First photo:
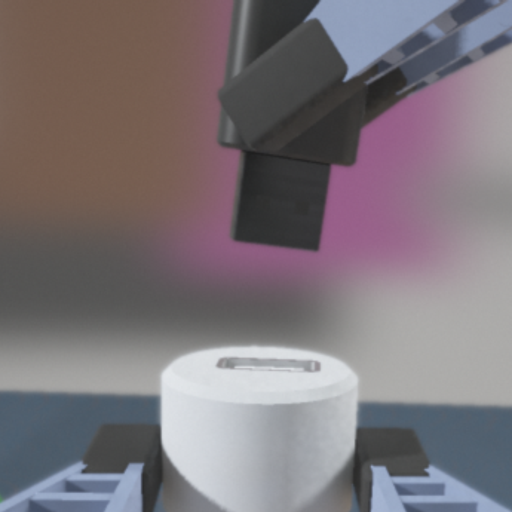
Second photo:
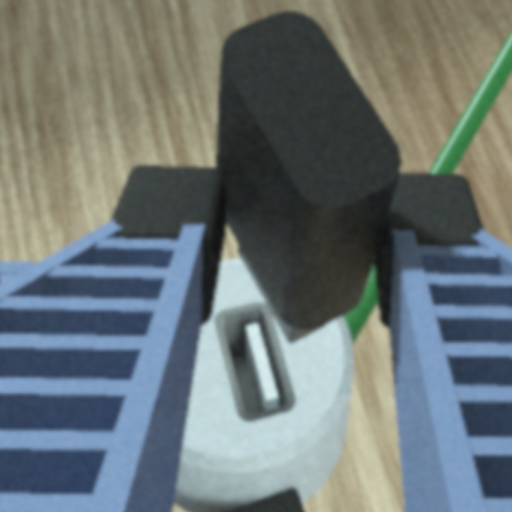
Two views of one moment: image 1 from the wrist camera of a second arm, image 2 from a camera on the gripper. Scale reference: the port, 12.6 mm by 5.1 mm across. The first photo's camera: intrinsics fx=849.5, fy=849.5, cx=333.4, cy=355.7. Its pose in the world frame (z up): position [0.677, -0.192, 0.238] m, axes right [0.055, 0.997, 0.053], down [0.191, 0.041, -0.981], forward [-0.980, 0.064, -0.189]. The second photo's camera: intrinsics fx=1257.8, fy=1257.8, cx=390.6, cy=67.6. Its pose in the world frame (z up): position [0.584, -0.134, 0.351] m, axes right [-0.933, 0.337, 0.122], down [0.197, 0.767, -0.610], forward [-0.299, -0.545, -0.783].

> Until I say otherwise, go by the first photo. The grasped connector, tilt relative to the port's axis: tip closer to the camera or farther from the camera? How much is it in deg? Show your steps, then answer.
If it were straight, the grasped connector would be seen about 84° from end-on
It's seen about 85° from end-on
Its tail end leans 85 - 84 = 1° farther from the camera, so its tip points closer to the camera
Answer: 1° closer

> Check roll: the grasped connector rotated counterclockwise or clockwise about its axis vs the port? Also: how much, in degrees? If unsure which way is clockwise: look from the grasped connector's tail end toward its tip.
14° counterclockwise

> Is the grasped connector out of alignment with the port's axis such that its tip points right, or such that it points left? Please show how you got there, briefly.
Tip at [273, 245]
30 mm back along its center line: [305, 17]
If it were straight, that would be at [280, 13]
The difference has a component of 25.1 px right
At about 7.7 px/mm, that's 25.1 / 7.7 = 3.3 mm
Its tail end leans asin(3.3 / 30) = 6° that way, so its tip points left
Answer: Left

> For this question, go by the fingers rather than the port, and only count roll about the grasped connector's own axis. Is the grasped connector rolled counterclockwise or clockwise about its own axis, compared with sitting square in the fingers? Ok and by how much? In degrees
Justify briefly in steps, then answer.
Across its tip, its midline runs from [230, 239] to [315, 250]
Square in the fingers, that would run from [233, 238] to [315, 252]
So it's rolled about 30° counterclockwise
Answer: 30° counterclockwise

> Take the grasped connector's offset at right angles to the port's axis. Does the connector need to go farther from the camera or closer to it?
Closer to the camera, by 3.1 mm.

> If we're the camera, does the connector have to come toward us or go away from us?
toward us

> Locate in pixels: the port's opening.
[269, 364]

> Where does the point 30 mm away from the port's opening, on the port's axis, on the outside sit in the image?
[274, 142]

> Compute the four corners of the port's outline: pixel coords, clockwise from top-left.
[225, 358], [314, 362], [314, 371], [221, 367]

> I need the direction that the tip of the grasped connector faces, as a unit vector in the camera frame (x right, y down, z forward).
[-0.15, 0.97, 0.20]

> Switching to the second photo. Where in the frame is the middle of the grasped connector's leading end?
[281, 288]

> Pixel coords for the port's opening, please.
[254, 360]

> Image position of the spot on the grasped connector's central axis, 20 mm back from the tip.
[293, 207]

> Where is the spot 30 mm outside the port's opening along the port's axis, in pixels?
[250, 229]

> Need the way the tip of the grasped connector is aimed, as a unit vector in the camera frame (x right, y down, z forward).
[-0.13, 0.53, 0.84]

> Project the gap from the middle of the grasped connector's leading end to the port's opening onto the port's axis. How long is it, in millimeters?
16.2 mm

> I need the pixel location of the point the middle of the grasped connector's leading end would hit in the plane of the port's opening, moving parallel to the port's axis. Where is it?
[280, 353]

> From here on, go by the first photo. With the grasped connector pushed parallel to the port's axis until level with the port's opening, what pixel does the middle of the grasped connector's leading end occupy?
[270, 359]

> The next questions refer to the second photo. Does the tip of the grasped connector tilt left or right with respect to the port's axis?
Left

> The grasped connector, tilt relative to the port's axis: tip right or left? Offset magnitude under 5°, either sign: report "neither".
neither
